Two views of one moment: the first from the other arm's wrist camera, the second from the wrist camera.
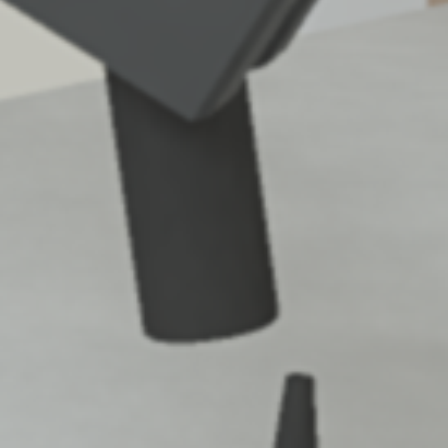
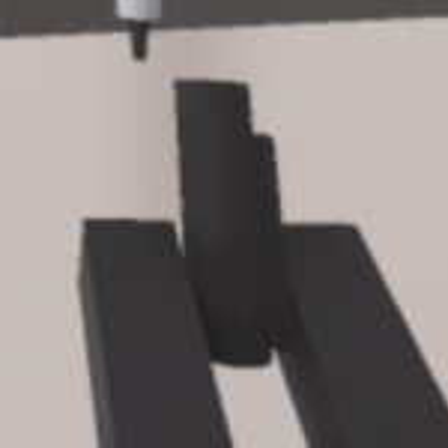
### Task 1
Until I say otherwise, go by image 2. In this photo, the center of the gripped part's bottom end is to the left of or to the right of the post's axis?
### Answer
Right
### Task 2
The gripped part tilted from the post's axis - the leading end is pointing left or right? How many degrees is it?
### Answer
Left, 1.6 deg
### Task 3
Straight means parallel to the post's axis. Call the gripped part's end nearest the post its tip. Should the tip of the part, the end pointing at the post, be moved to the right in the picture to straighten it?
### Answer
Yes
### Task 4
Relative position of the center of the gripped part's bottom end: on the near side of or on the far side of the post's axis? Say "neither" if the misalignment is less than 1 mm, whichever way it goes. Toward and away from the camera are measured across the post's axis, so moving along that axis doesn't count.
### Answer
Near side
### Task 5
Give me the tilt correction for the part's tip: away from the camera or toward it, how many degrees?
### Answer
Toward the camera, 10.2°
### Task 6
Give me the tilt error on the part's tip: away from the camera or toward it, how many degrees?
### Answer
Away from the camera, 10.2°
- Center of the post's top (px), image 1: (299, 376)
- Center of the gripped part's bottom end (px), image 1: (211, 327)
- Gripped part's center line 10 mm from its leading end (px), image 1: (190, 180)
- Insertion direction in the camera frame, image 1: [0.01, 0.97, 0.23]
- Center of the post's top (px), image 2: (139, 60)
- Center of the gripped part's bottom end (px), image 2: (210, 81)
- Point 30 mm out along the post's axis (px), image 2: (145, 309)
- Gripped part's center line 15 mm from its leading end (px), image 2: (220, 218)
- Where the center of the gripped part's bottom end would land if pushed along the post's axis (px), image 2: (210, 73)
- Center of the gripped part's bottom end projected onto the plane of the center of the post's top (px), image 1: (211, 340)
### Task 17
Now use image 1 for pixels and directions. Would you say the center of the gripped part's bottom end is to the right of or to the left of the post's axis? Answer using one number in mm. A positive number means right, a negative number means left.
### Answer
-6
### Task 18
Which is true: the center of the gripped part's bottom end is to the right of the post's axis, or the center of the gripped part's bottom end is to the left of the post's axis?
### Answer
Left
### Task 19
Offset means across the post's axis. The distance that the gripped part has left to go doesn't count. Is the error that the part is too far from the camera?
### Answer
Yes
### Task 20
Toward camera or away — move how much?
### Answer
8 mm toward the camera.
